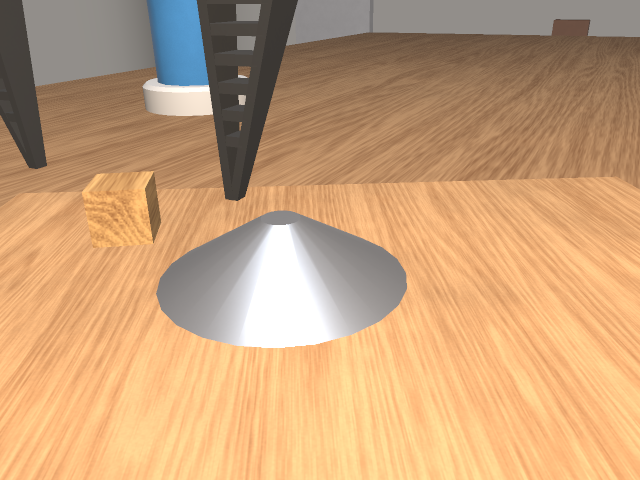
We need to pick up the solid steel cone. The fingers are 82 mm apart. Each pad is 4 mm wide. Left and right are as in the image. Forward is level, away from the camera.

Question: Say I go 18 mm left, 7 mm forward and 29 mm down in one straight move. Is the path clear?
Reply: No
